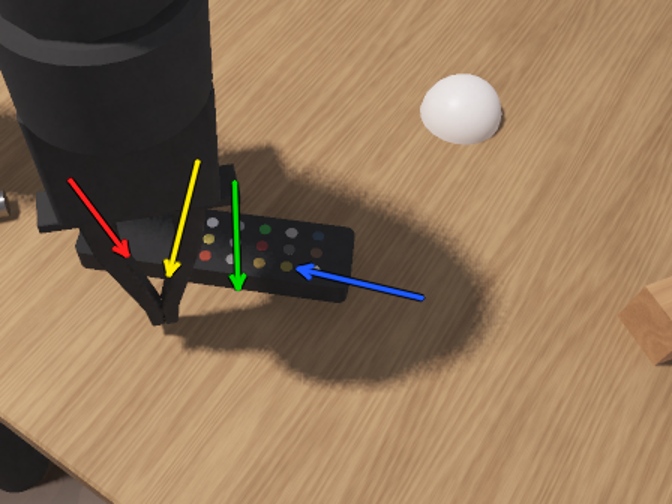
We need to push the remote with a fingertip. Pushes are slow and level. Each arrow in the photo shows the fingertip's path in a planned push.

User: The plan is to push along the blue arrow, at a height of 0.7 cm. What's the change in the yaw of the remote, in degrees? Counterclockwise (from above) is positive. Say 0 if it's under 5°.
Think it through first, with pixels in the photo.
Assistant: The push goes from (421, 298) to (299, 268).
In the photo, it goes mostly left.
The center of mass is at (216, 247).
The push's line passes through the center of mass.
Pushing left, through the center of mass, slides it with almost no turn.
Answer: 0
